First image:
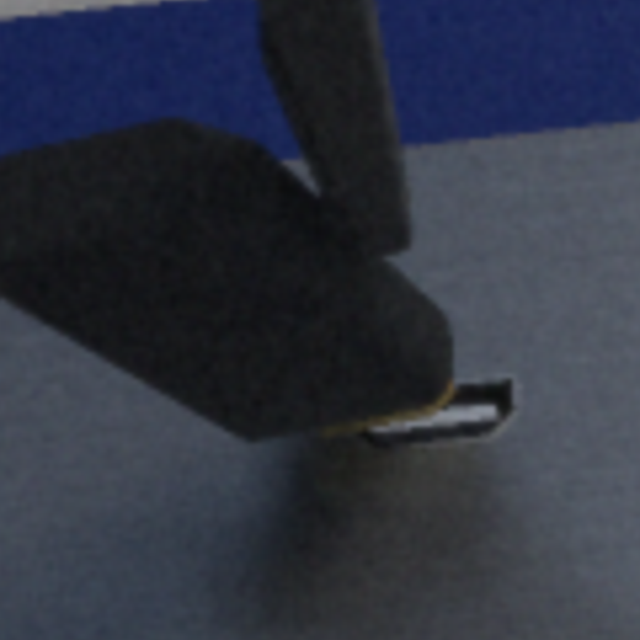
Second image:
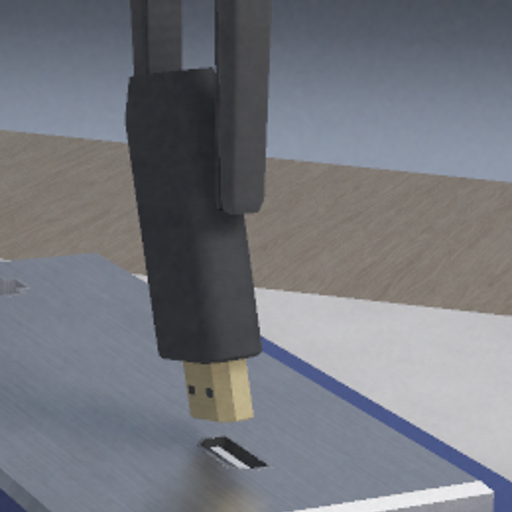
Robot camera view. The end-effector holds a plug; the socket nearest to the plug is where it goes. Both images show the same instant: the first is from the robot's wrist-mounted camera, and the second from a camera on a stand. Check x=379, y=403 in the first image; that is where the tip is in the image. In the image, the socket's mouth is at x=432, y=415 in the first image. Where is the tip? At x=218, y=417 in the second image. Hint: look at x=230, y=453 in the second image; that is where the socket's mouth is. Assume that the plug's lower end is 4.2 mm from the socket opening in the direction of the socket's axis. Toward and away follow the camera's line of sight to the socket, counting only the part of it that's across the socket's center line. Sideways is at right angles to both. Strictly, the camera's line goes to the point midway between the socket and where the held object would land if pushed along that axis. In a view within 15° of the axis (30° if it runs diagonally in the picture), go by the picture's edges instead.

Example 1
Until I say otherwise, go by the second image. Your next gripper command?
Swing the plug's rear end 8° right and 10° to the near side, pivoting on its tip. Shift the plug 0.0017 m right and 0.0036 m to the near side. Then push it straight in.
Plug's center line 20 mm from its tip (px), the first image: x=282, y=332
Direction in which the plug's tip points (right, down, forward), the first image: [0.22, 0.32, 0.92]
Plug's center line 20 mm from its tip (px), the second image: x=199, y=280
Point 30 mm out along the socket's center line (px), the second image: x=232, y=250
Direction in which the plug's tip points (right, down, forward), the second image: [0.10, 0.98, 0.18]
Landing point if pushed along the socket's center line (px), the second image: x=218, y=445
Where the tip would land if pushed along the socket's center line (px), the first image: x=387, y=420
